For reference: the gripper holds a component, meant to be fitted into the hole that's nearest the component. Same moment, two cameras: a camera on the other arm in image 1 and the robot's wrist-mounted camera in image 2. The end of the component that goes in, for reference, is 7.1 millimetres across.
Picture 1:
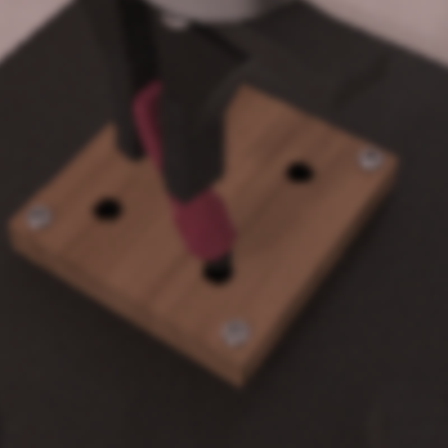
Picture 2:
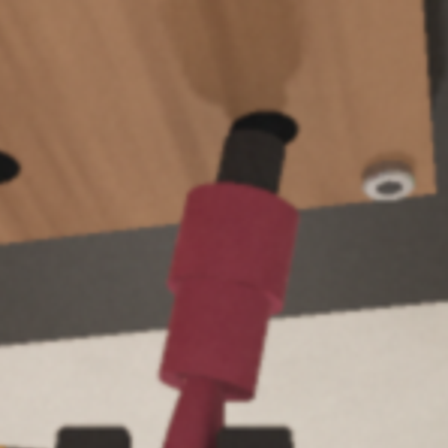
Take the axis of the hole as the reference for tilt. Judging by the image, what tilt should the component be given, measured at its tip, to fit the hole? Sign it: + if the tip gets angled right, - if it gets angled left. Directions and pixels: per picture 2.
-13.3°
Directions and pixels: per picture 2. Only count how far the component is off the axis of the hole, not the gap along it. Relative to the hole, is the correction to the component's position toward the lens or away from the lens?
Away from the lens
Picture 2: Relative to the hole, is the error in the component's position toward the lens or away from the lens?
Toward the lens
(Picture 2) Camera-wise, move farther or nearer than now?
Farther
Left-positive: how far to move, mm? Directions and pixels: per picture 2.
-1.0 mm
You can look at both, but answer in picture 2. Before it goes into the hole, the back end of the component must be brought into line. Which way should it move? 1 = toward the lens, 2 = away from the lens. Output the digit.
1
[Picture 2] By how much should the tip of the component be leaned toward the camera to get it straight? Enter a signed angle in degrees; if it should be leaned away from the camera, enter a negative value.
-9.3°
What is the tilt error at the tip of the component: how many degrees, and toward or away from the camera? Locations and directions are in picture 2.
9.3° toward the camera
